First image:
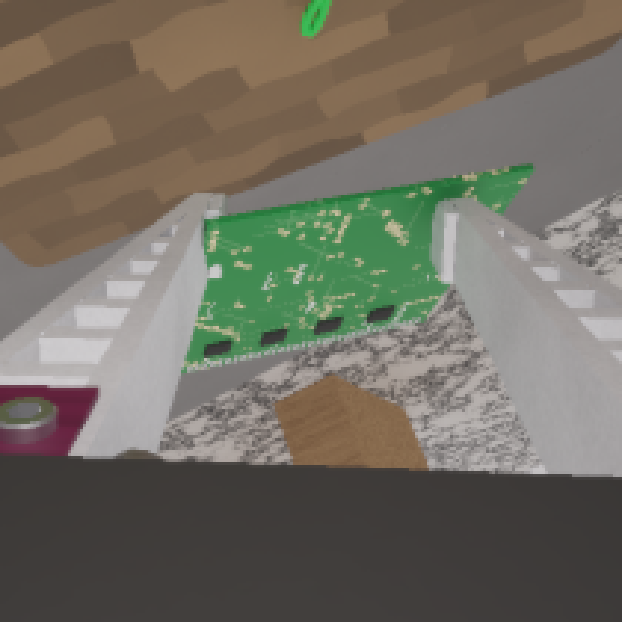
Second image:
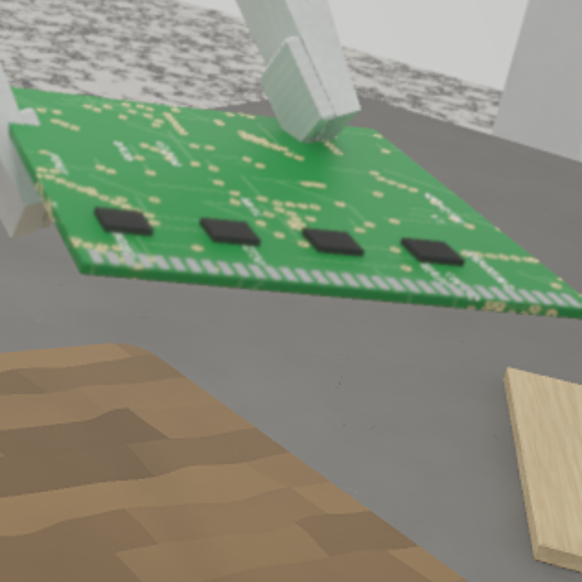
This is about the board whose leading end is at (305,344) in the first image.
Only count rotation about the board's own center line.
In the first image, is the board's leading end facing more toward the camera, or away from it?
Away
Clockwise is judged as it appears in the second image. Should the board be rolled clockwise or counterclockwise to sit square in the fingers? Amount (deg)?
Counterclockwise, 19°
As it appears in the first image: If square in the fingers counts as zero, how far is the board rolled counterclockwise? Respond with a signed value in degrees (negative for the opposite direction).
19
